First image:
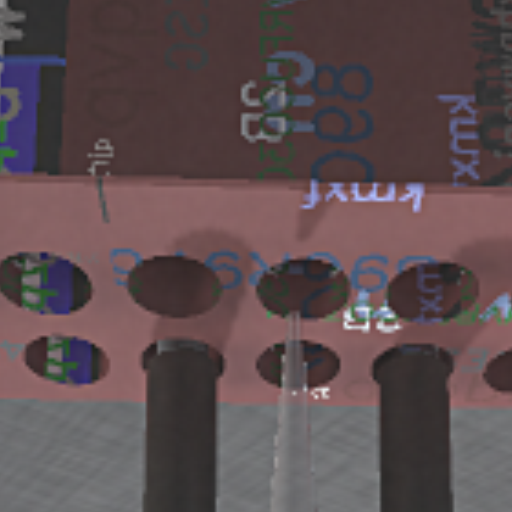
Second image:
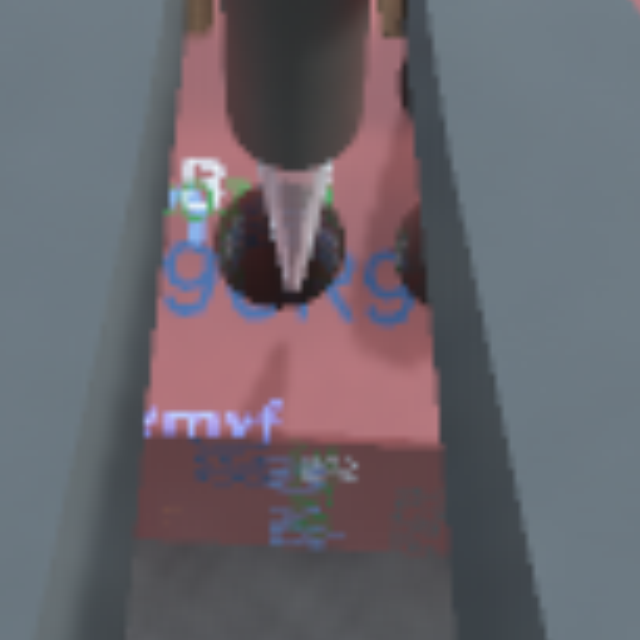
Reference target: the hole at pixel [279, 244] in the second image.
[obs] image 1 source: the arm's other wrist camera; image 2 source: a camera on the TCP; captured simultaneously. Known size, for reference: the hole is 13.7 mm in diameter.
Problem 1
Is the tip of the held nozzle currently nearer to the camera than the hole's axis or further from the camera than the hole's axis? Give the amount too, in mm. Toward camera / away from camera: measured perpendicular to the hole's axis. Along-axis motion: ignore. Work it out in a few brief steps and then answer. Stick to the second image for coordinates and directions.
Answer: The second image: tip at [293, 281], hole at [279, 244]
The first image: tip at [293, 315], hole at [303, 290]
Let g be the gap along the axis, d the offset away from the second image's camera, and s the offset to the right in the second image
s ≈ 1.4 mm
In the second image it looks -3.6 mm out along the axis: 0.34 g + 0.94 d - 0.01 s = -3.6
In the first image it looks 3.0 mm out along the axis: 0.8 g + 0.59 d = 3.0
Solving: g = 9.0 mm, d = -7.1 mm
Final answer: nearer, 7.1 mm
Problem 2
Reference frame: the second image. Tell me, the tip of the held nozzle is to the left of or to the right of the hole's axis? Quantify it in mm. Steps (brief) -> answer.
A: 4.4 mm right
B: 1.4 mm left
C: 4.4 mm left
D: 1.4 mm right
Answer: Tip at [293, 281], hole at [279, 244]
Gap along the axis ≈ 8.9 mm
Pushed straight in, it lands at [293, 310]
Its miss has a component of 13.3 px to the right
Scale that way ≈ 9.73 px/mm
Offset = 13.3 / 9.73 = 1.4 mm
Final answer: D
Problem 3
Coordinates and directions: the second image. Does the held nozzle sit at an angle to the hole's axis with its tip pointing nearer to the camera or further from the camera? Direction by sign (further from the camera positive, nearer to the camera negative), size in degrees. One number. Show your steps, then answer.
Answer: If it were straight, the held nozzle would be seen about 19° from end-on
It's seen about 19° from end-on
Its tail end leans 19 - 19 = 0°
Final answer: 0
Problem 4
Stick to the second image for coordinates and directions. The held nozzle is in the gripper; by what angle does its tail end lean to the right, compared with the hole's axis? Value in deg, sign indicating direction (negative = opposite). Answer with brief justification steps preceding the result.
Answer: Tip at [293, 281]
50 mm back along its center line: [294, 76]
If it were straight, that would be at [294, 76]
The difference has a component of 0.8 px to the right
At about 12.32 px/mm, that's 0.8 / 12.32 = 0.1 mm
Its tail end leans asin(0.1 / 50) = 0° that way
Final answer: 0
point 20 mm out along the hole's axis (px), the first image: [304, 416]
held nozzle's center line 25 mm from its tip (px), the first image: [294, 485]
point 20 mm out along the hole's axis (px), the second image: [278, 172]
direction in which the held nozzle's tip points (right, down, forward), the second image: [0.02, 0.47, 0.88]
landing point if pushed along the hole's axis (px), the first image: [293, 257]
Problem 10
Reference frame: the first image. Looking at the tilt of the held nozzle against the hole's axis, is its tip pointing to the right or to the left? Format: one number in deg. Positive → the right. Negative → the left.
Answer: 0
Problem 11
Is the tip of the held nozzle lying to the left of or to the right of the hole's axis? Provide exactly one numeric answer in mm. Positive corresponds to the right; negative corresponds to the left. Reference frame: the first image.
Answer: -1.4
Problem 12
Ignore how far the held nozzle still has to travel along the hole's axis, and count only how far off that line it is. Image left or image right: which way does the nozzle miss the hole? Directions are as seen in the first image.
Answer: Image left
